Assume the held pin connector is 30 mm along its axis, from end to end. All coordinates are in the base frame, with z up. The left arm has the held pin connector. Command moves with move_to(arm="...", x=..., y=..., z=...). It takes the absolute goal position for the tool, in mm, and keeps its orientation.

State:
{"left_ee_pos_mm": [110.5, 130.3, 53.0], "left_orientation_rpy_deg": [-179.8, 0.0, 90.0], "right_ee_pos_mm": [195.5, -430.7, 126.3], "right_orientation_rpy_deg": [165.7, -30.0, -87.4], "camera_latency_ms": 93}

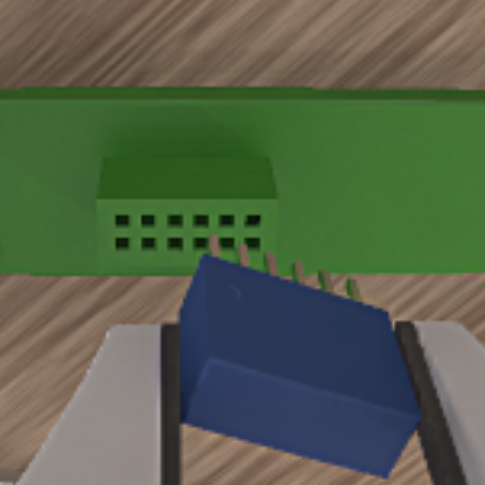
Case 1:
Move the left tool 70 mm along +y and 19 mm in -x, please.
move_to(arm="left", x=91.5, y=200.3, z=53.0)
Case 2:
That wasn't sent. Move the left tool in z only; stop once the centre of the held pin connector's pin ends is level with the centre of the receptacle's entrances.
move_to(arm="left", x=110.5, y=130.3, z=33.6)
